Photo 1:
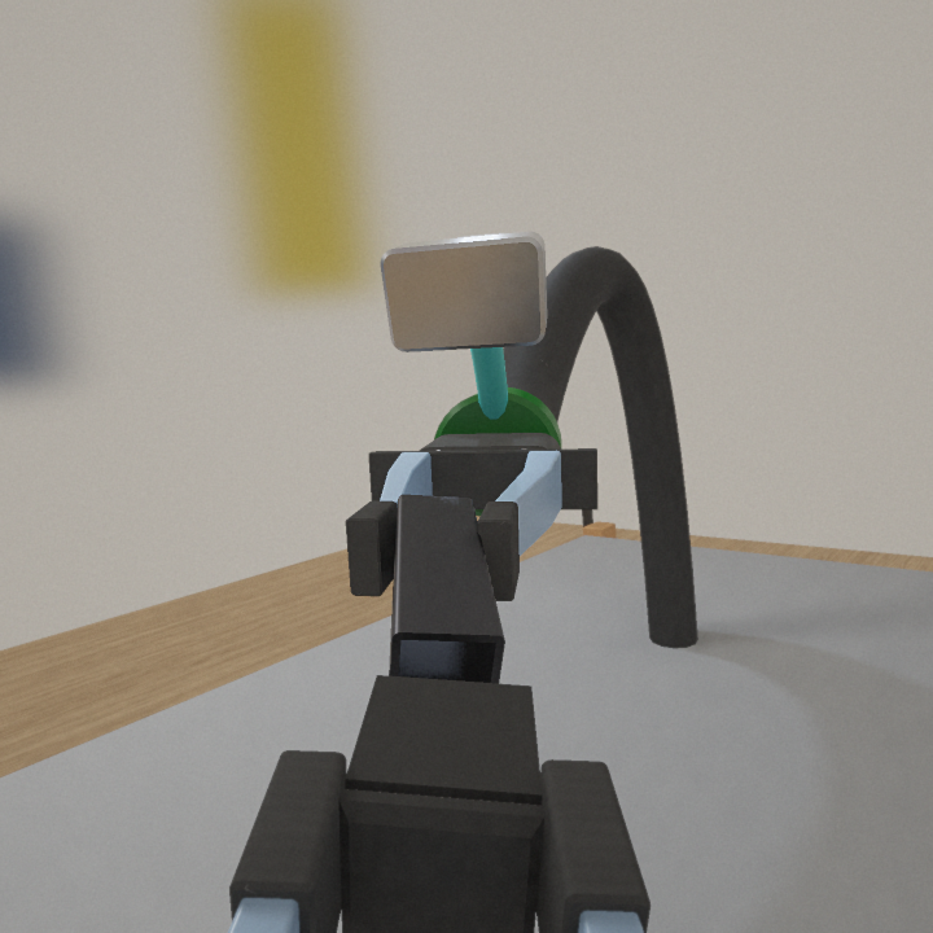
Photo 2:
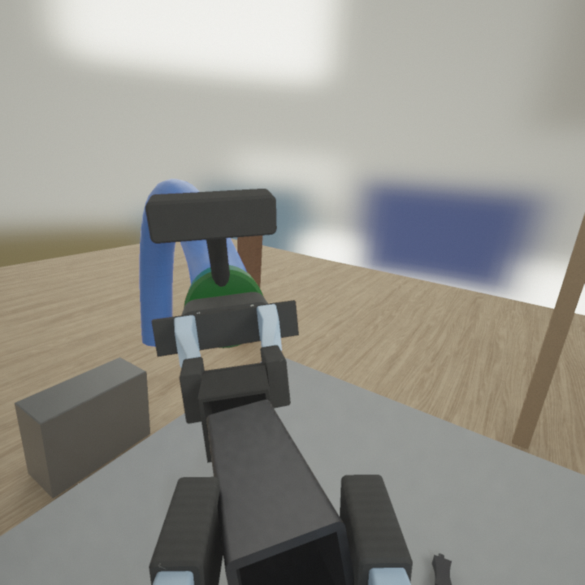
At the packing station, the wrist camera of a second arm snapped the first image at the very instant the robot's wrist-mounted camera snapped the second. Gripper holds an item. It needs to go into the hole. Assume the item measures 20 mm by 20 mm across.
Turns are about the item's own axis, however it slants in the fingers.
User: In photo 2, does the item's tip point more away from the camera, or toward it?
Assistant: Away

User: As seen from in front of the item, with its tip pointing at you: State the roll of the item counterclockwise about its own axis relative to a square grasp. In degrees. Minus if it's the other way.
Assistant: -10

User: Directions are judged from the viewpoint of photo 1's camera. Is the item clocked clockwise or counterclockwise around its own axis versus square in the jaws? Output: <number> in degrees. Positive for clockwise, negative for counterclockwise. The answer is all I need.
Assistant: 10

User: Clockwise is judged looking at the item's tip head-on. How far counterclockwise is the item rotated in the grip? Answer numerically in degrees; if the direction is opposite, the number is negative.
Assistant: -10
